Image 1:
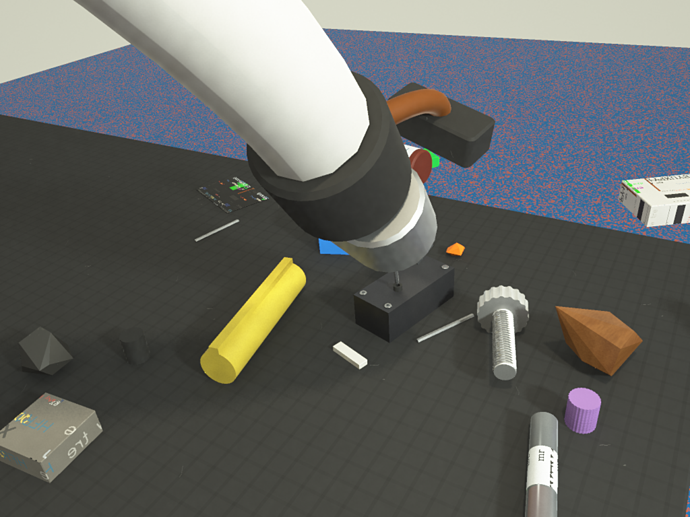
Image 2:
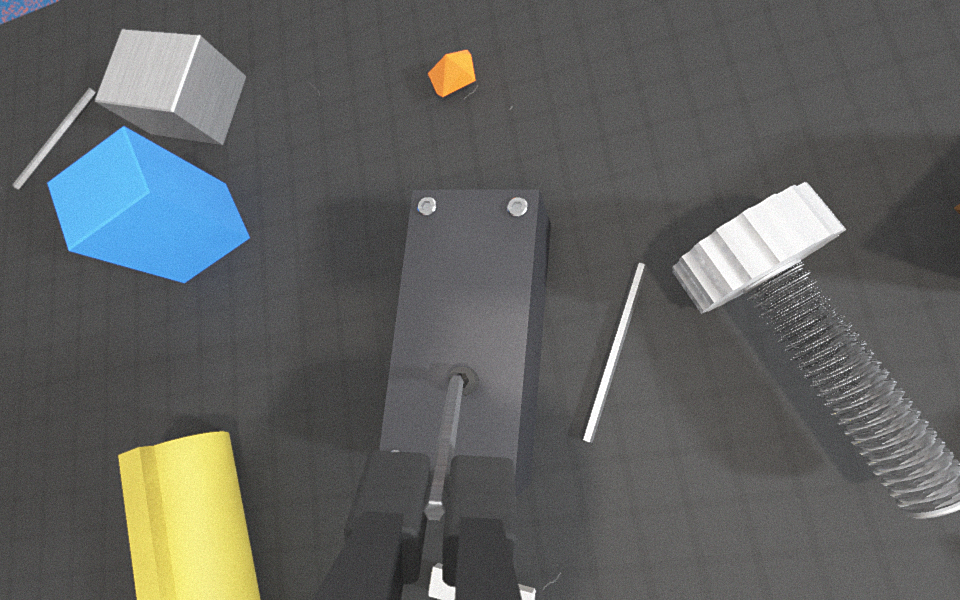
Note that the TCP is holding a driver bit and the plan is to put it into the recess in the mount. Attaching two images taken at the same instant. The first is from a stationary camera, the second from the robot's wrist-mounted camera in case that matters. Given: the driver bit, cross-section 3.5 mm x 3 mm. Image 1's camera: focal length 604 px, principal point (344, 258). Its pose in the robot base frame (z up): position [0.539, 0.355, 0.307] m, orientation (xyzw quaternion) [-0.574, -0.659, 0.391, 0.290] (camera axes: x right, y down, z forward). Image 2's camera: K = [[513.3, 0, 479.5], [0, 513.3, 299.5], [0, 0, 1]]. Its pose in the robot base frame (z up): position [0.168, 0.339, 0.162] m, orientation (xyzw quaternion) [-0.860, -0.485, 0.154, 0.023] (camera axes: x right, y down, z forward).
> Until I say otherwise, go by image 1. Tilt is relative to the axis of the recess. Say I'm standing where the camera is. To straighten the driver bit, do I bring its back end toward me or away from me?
Away

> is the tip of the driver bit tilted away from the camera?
yes

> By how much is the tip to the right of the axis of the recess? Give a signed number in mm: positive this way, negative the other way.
0
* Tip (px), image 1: (397, 282)
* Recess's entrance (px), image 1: (397, 285)
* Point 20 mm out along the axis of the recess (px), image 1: (397, 263)
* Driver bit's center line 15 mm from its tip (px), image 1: (395, 272)
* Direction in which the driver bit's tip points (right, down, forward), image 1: [0.13, 0.54, 0.83]
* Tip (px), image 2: (456, 380)
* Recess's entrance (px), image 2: (461, 380)
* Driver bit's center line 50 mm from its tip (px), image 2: (438, 488)
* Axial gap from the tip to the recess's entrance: 3 mm
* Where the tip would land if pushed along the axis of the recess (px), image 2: (459, 381)
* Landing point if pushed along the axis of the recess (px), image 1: (397, 284)
